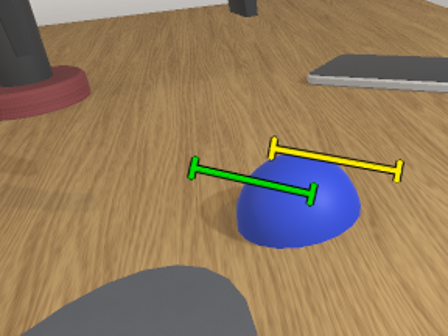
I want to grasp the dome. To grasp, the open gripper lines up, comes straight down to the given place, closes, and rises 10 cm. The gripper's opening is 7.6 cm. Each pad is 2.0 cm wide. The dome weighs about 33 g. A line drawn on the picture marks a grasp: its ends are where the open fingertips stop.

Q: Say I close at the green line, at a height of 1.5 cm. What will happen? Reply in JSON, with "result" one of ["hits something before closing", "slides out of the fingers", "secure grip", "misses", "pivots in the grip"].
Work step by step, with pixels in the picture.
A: Open fingertips: [193, 167] and [311, 194]
Way in: a finger hits the dome at [314, 168].
Answer: {"result": "hits something before closing"}
